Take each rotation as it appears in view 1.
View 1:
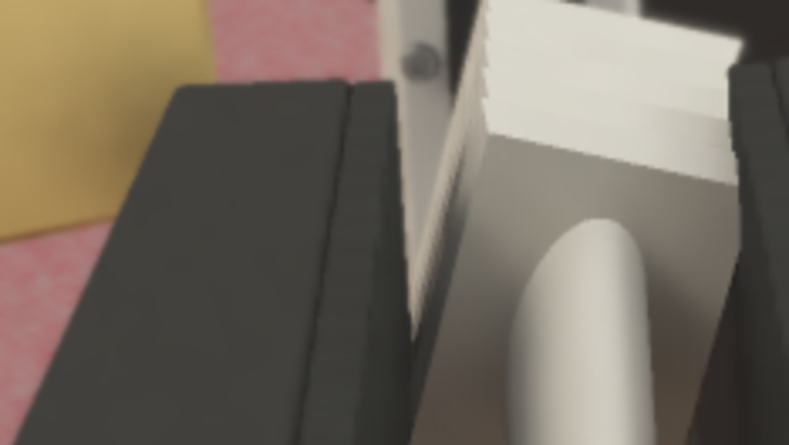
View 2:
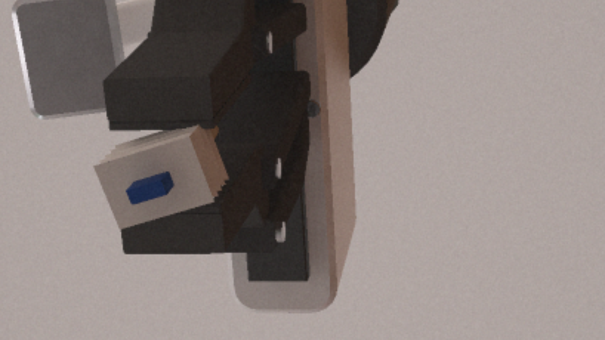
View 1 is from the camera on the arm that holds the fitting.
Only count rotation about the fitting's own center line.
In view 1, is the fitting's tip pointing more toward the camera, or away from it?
Away
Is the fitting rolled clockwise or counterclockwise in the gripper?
Clockwise
